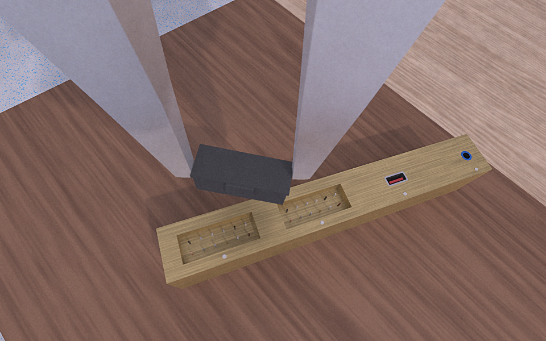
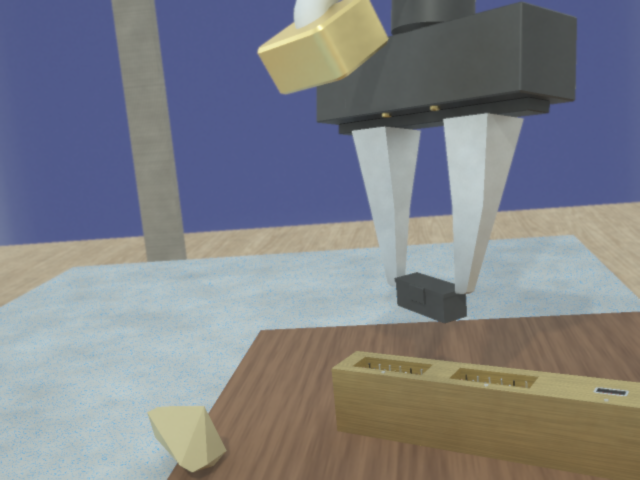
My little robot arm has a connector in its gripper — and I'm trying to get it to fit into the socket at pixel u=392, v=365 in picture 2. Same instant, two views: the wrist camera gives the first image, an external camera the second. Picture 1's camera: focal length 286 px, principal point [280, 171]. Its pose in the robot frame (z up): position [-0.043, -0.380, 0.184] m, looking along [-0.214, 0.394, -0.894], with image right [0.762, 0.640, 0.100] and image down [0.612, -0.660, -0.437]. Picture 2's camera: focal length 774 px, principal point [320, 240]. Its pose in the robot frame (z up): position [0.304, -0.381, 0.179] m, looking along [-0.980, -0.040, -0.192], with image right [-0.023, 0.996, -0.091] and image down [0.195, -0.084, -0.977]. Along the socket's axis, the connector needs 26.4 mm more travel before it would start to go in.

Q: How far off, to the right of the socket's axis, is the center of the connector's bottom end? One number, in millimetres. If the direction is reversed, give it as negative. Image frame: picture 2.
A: 22
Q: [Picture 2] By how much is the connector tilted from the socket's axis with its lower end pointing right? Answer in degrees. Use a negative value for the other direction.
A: 0
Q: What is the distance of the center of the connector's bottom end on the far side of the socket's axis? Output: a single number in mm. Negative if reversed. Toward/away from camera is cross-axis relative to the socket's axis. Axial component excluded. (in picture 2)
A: 5
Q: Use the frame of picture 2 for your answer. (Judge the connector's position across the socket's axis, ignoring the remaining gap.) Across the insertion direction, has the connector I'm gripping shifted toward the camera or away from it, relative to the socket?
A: It has shifted away from the camera.
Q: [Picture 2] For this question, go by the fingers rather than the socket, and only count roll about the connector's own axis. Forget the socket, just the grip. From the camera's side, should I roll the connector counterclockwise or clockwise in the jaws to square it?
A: counterclockwise
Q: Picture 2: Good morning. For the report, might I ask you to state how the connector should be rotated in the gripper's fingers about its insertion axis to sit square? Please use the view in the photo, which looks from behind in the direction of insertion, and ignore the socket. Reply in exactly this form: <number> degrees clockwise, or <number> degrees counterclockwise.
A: 8 degrees counterclockwise
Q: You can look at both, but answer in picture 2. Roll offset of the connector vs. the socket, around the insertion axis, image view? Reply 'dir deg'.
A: cw 29
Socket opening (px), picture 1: [219, 236]
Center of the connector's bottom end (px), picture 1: [243, 182]
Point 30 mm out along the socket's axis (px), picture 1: [212, 220]
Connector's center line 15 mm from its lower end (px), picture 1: [243, 169]
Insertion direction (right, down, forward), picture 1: [-0.10, 0.44, 0.89]
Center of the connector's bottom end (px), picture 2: [431, 311]
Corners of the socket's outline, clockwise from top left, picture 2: [351, 366], [365, 356], [433, 364], [421, 375]
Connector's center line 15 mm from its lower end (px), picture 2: [429, 283]
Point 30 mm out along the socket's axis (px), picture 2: [387, 309]
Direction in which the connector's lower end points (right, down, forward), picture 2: [0.09, 0.97, 0.23]
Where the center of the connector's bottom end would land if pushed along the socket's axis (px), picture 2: [434, 359]
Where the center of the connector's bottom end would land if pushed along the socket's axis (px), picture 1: [244, 202]
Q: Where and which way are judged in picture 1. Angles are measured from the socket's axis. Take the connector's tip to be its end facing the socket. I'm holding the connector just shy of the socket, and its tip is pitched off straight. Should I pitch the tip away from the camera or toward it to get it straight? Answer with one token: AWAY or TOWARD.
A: TOWARD
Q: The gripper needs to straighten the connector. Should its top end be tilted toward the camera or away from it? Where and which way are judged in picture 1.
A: away
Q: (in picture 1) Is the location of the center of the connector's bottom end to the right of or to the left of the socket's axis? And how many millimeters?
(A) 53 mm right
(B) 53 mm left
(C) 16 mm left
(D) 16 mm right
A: D
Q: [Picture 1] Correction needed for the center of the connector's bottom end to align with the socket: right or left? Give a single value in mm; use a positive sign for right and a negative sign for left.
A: -16
